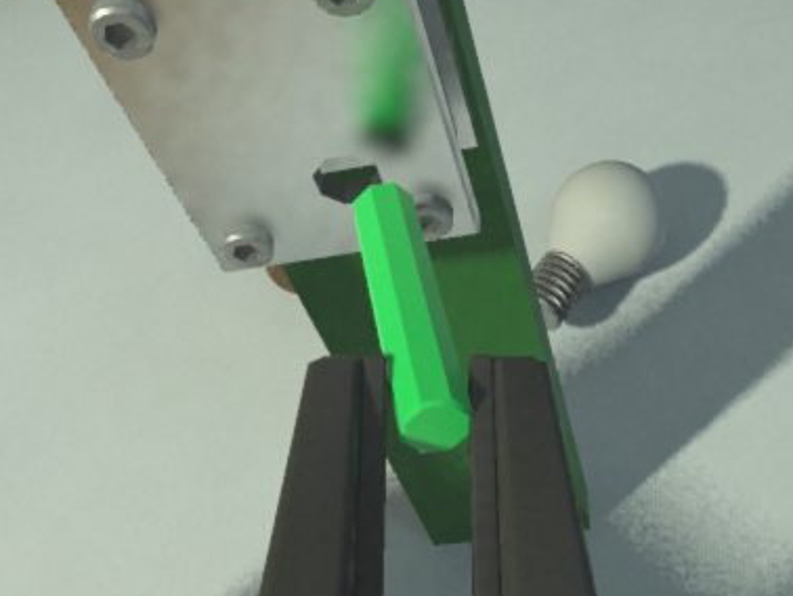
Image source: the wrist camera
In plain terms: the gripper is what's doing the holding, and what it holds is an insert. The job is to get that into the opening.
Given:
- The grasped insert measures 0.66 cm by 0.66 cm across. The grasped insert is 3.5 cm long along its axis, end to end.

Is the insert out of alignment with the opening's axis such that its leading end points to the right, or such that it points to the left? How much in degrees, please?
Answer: Left, 9°
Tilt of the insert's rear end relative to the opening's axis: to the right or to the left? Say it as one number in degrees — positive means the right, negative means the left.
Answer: 9
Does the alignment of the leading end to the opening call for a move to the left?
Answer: Yes
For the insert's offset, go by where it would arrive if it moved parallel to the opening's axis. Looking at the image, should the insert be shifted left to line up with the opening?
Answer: Yes
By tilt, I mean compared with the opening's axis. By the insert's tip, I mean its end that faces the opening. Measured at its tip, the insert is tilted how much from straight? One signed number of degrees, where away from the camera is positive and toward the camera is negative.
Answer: +14°
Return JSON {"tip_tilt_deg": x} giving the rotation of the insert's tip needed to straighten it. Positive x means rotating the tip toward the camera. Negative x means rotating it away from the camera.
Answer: {"tip_tilt_deg": 14}
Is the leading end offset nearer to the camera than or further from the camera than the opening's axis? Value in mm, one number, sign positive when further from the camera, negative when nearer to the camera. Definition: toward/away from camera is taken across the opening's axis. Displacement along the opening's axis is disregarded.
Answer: -1.3
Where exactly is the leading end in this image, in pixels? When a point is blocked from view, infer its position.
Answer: [383, 207]
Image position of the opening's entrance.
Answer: [348, 180]
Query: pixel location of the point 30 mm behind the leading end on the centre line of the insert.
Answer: [427, 388]
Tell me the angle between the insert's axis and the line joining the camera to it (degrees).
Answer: 35°
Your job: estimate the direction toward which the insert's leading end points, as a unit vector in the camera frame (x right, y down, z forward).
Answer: [-0.17, -0.69, 0.70]
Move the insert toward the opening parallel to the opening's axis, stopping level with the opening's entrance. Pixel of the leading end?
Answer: [384, 173]
